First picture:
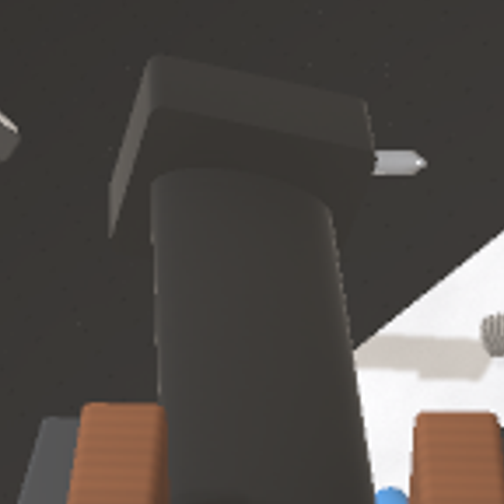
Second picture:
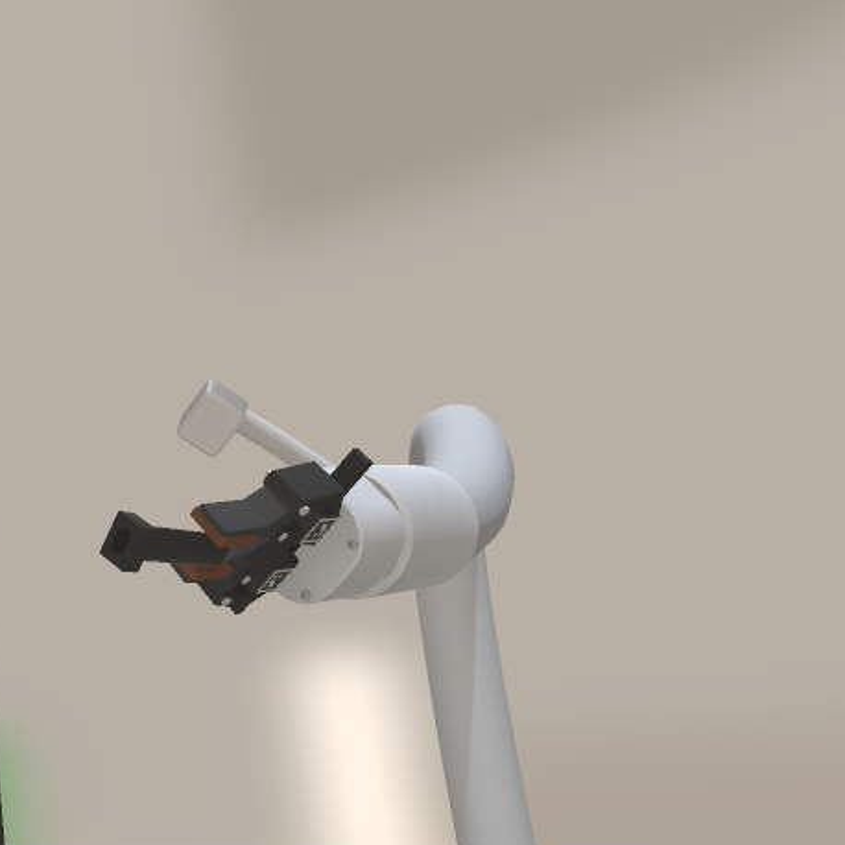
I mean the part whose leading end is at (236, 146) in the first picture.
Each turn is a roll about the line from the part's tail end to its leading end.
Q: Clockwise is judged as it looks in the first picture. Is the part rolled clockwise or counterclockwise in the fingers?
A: Clockwise
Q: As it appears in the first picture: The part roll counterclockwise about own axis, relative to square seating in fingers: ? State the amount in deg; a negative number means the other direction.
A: -16.2
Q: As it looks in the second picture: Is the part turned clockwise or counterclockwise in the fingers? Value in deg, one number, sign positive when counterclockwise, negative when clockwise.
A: 16.2
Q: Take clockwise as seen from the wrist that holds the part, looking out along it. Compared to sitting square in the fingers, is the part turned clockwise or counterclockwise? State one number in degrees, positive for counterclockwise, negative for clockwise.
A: -16.2
